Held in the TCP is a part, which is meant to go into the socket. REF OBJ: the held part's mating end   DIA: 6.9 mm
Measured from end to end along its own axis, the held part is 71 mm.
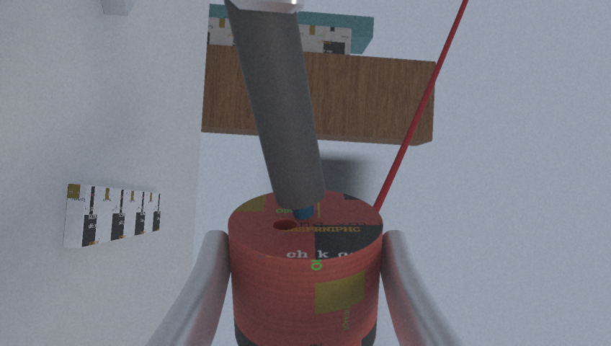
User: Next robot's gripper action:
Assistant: Tilt the part's tail end 10 deg right and 7 deg away from the camera, pivoting on its tip. Shift the part 6 mm left and 5 mm towards the camera. Then slide it straight in.
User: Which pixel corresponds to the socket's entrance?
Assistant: [285, 223]
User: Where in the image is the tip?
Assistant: [304, 213]
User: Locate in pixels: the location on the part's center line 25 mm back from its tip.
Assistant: [288, 139]
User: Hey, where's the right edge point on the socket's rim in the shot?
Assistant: [297, 223]
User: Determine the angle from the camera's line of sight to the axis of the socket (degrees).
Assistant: 63
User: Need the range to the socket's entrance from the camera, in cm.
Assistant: 14.4 cm
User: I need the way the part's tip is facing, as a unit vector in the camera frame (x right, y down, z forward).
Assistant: [0.17, 0.87, 0.47]
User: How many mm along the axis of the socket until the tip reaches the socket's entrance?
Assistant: 1 mm
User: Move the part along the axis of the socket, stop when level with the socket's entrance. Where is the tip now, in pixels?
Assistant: [304, 216]
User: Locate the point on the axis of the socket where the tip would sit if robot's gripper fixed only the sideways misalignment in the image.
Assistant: [285, 220]
